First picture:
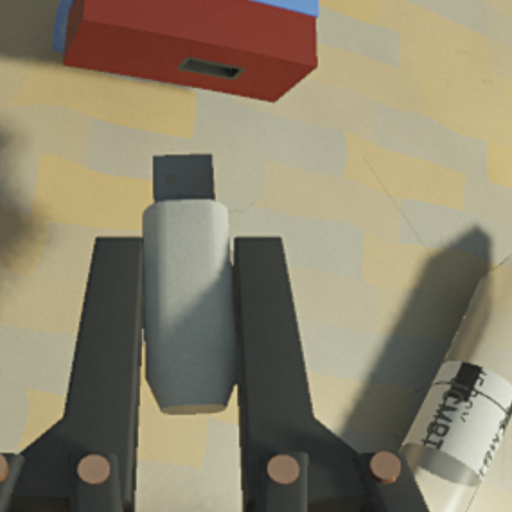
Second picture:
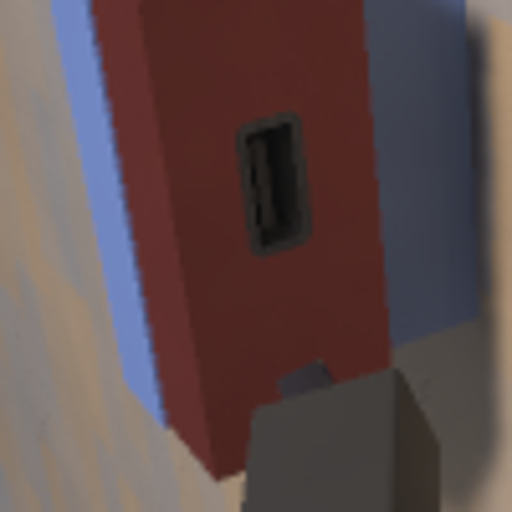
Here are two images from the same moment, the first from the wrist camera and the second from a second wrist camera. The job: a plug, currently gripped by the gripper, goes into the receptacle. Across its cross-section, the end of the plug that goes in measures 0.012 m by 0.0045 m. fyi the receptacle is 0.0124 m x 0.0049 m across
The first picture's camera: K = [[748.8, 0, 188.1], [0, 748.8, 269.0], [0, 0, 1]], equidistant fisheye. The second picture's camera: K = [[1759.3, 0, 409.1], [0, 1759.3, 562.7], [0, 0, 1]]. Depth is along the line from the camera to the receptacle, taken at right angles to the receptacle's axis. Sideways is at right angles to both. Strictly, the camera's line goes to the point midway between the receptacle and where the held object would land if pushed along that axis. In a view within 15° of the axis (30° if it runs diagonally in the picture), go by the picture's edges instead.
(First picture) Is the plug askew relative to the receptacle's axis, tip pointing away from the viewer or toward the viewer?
Away

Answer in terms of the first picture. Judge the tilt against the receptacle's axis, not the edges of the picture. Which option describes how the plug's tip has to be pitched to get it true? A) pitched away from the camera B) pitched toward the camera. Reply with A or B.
B

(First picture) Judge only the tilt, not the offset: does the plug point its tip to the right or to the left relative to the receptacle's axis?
Left

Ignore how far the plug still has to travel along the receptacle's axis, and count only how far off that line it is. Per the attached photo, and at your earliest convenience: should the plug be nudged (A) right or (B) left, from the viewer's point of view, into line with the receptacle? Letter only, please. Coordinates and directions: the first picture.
A

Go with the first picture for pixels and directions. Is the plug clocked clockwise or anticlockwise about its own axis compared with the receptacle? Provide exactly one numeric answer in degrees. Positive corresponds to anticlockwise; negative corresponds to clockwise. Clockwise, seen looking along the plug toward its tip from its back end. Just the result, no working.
20

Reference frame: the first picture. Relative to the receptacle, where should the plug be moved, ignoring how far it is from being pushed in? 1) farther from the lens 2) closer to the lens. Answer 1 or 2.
1

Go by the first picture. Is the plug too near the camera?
Yes
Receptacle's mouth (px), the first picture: (211, 68)
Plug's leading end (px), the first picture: (182, 159)
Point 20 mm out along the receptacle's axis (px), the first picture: (208, 150)
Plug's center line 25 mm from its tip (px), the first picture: (187, 272)
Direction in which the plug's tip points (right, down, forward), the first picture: [-0.04, -0.91, 0.42]
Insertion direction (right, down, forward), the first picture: [0.03, -0.98, 0.20]
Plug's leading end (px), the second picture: (325, 415)
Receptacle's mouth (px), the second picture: (275, 185)
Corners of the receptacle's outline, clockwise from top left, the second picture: (245, 134), (290, 121), (303, 234), (260, 248)
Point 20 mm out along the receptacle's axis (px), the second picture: (370, 269)
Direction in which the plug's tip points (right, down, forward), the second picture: [-0.26, -0.61, 0.75]
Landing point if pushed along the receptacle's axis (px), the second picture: (205, 291)
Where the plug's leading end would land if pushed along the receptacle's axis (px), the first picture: (187, 43)
